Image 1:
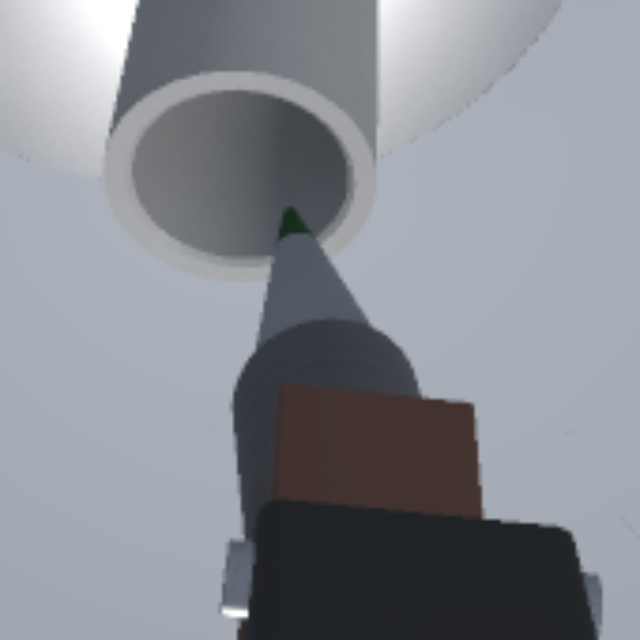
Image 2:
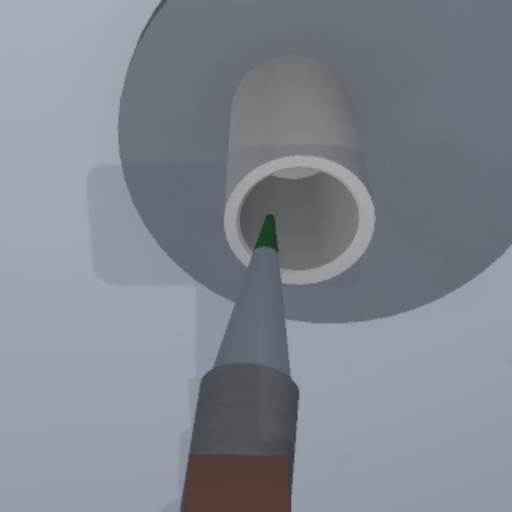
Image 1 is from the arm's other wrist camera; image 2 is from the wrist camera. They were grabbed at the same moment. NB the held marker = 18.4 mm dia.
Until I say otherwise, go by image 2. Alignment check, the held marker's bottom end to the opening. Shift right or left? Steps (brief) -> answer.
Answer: Leading end at (270, 216), opening at (299, 223)
Gap along the axis ≈ 1.9 mm
Pushed straight in, it lands at (270, 212)
Its miss has a component of 29.0 px left
Scale that way ≈ 4.56 px/mm
Offset = 29.0 / 4.56 = 6.4 mm
=> right
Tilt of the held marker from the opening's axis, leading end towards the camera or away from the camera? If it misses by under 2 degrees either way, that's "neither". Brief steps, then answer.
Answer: If it were straight, the held marker would be seen about 31° from end-on
It's seen about 48° from end-on
Its back end leans 48 - 31 = 17° away from the camera, so its leading end points towards the camera
=> towards
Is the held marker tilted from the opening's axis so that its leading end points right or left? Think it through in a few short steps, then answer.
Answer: Leading end at (270, 216)
50 mm back along its center line: (246, 420)
If it were straight, that would be at (273, 369)
The difference has a component of 31.2 px left
At about 5.71 px/mm, that's 31.2 / 5.71 = 5.5 mm
Its back end leans asin(5.5 / 50) = 6° that way, so its leading end points right
=> right
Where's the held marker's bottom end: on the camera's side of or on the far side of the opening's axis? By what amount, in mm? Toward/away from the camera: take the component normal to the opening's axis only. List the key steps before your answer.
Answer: Image 2: leading end at (270, 216), opening at (299, 223)
Image 1: leading end at (290, 214), opening at (240, 181)
Let g be the gap along the axis, d the offset away from image 2's camera, and s the offset to the right in image 2
s ≈ -6.4 mm
In image 2 it looks -1.8 mm out along the axis: 0.52 g + 0.85 d + 0.03 s = -1.8
In image 1 it looks 3.4 mm out along the axis: 0.64 g - 0.77 d + 0.03 s = 3.4
Solving: g = 1.9 mm, d = -3.1 mm
=> camera's side, 3.1 mm
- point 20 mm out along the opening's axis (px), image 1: (227, 295)
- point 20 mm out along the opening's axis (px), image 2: (303, 274)
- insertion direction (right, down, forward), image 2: [-0.02, -0.55, 0.83]
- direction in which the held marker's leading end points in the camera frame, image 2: [0.08, -0.76, 0.64]
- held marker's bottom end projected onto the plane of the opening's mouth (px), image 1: (291, 204)
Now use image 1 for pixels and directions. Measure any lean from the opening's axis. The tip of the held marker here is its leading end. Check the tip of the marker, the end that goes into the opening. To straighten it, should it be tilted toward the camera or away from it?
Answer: Toward the camera
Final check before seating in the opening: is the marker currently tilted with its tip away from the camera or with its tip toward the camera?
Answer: It is tilted with its tip 16° away from the camera.
